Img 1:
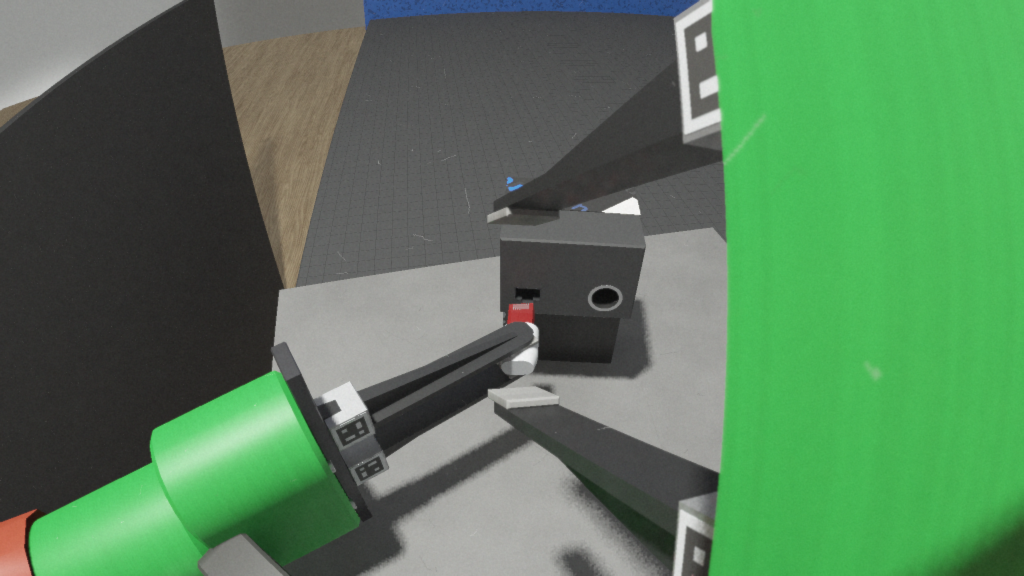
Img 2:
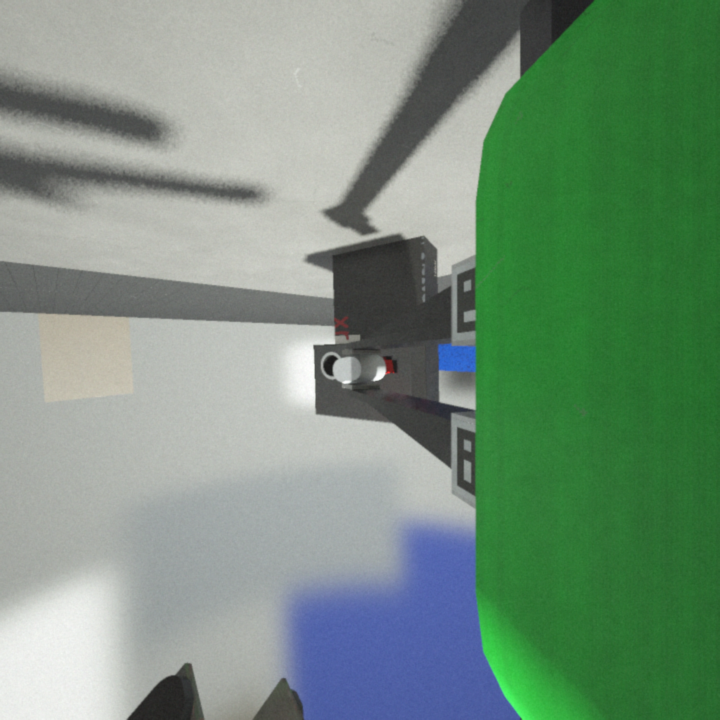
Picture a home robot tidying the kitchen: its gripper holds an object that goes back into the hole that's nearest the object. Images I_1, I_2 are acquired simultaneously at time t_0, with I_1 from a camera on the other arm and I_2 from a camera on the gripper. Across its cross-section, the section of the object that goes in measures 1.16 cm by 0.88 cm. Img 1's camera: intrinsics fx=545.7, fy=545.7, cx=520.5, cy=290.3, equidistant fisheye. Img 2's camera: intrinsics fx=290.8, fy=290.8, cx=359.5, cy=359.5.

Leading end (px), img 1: (522, 308)
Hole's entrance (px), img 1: (527, 294)
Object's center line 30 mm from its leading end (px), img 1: (518, 355)
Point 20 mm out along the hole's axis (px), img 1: (525, 322)
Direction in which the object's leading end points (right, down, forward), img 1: [0.06, -0.70, 0.72]
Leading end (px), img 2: (383, 367)
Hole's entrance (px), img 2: (387, 366)
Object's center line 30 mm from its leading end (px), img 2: (354, 369)
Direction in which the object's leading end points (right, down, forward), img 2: [0.50, 0.00, 0.87]
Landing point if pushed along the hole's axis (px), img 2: (390, 366)
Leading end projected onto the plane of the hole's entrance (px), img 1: (523, 294)
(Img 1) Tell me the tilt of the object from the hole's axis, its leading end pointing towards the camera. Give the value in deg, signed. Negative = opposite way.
3.1
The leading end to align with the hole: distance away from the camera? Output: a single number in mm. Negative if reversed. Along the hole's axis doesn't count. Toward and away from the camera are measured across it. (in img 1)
0
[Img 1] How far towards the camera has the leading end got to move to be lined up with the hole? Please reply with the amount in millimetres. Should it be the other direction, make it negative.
0
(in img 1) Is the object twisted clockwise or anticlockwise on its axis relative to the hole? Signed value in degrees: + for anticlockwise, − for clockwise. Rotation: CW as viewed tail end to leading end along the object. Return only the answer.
9.0
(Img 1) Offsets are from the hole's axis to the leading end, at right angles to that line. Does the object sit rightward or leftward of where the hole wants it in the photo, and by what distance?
Leftward, 2 mm
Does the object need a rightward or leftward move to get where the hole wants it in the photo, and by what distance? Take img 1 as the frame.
Rightward, 2 mm
